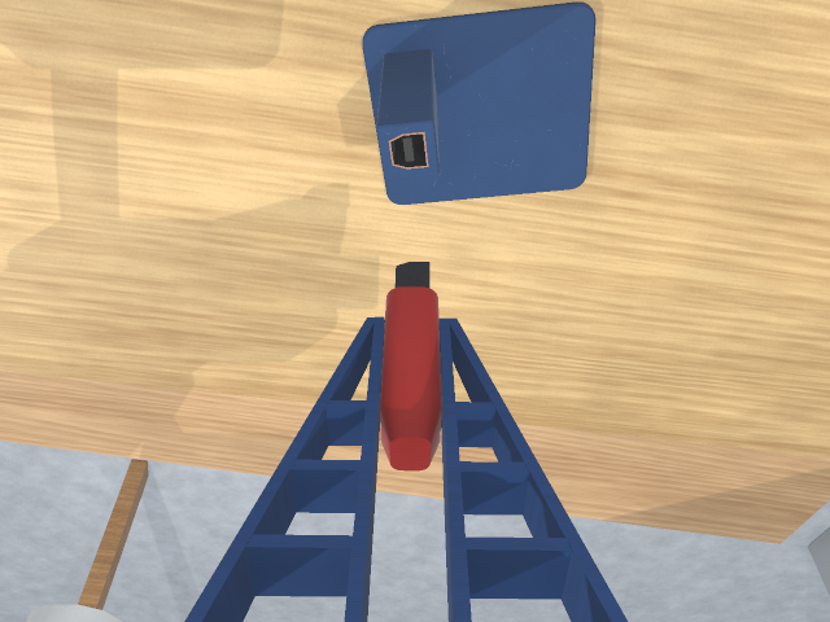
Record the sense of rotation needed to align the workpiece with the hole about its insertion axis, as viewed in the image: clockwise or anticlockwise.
anticlockwise
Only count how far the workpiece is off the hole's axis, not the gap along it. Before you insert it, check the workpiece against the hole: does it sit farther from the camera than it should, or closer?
Farther
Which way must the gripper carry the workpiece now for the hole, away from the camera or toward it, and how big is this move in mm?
Toward the camera, 11.6 mm.
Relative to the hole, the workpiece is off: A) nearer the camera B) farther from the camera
B
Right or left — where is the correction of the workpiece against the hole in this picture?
Left
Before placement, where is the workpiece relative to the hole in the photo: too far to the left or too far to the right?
It's too far to the right.
